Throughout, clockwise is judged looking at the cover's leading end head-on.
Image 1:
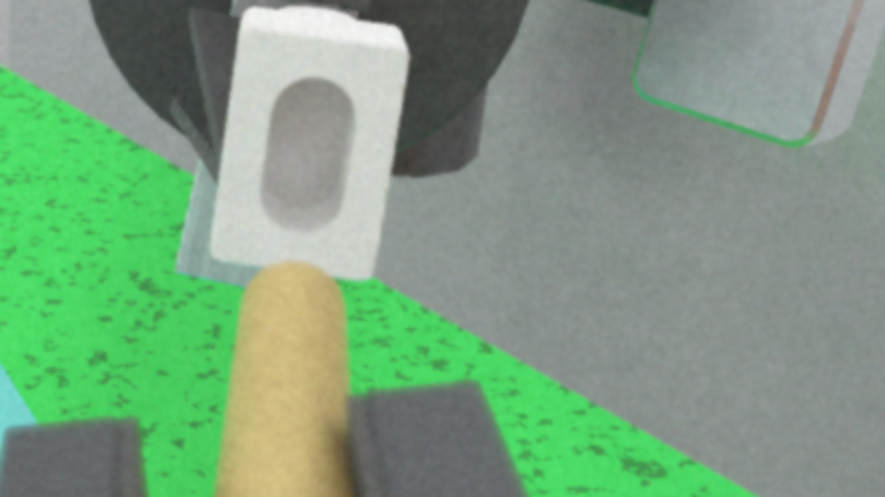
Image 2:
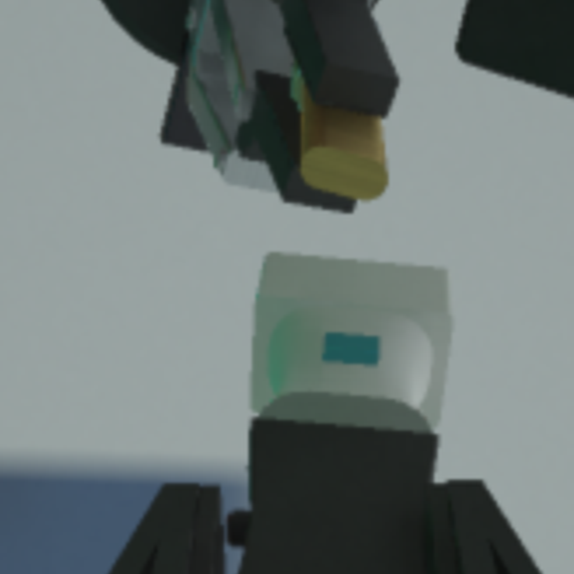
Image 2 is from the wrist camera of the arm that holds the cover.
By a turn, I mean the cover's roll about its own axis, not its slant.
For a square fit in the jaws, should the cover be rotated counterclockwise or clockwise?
clockwise

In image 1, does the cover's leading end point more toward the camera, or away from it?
toward

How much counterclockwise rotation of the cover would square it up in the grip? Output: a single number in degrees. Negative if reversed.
-4.6
